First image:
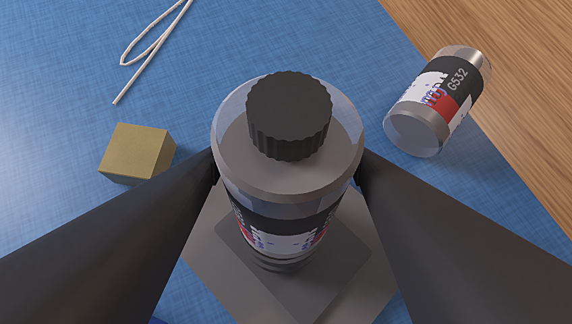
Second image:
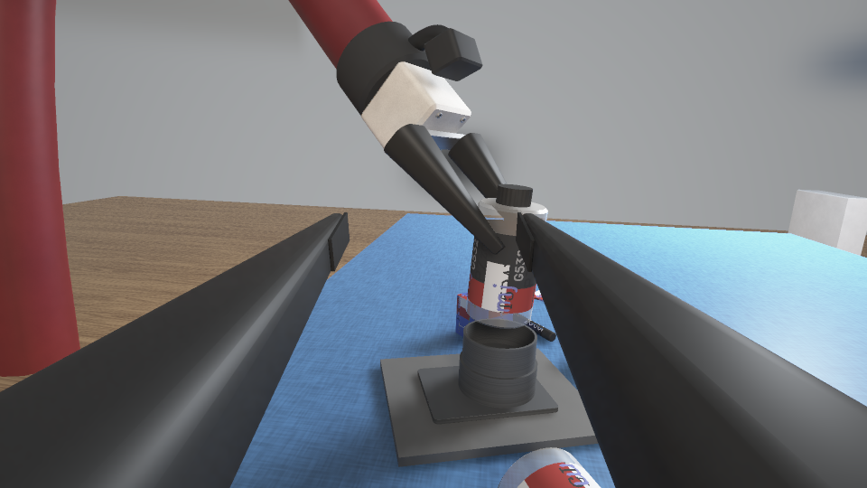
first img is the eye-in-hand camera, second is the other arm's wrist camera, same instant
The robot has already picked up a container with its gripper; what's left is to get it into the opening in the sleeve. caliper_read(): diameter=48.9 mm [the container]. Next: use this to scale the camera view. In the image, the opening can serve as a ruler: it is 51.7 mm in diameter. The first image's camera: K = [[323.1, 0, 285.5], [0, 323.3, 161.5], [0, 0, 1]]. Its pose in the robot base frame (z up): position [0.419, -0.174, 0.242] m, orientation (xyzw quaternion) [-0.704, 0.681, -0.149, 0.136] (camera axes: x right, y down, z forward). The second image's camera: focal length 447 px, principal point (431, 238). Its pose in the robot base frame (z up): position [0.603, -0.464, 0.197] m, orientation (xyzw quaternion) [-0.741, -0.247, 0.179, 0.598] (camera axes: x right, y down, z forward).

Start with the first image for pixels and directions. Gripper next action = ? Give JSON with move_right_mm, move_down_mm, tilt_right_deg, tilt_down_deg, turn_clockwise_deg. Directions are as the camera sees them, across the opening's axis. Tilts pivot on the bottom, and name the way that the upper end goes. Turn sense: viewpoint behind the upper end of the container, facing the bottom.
{"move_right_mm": -0.4, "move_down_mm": -2.6, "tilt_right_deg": 0, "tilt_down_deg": 4, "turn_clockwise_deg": 0}
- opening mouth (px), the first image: (282, 215)
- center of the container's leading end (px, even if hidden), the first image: (283, 213)
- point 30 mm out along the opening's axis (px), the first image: (283, 200)
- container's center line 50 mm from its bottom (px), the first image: (285, 175)
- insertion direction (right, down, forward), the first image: [-0.03, 0.39, 0.92]
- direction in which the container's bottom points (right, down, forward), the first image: [-0.02, 0.46, 0.89]
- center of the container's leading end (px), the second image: (497, 315)
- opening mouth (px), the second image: (499, 332)
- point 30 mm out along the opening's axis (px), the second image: (502, 295)
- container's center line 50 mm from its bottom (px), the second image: (506, 251)
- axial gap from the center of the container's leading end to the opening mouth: 14 mm
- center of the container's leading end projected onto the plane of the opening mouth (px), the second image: (496, 332)
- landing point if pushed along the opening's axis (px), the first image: (283, 219)
